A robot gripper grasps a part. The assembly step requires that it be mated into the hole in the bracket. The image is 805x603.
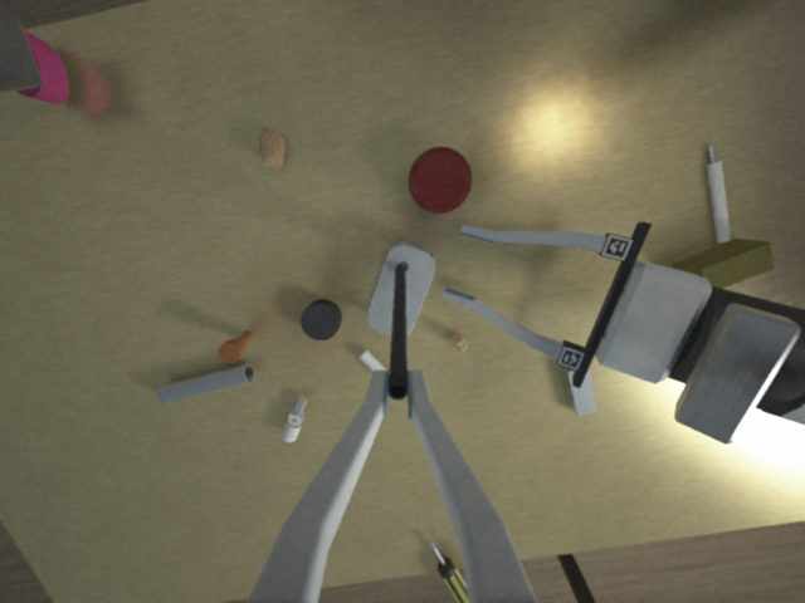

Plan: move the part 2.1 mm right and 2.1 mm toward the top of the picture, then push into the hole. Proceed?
No. Swing the part's back end 10 degrees toward the top of the picture, pivoting on its tip. Then make that move, and slide it straight in.
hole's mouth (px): (402, 267)
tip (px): (400, 269)
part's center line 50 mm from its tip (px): (399, 294)
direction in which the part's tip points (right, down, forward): [0.00, -0.45, 0.89]
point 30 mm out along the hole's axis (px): (402, 274)
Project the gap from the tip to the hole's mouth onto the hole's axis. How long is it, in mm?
Can't tell exactly when looking along the axis: roughly 0 to 14 mm. A side view would help.
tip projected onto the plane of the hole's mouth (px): (400, 269)
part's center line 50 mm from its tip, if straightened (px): (400, 282)
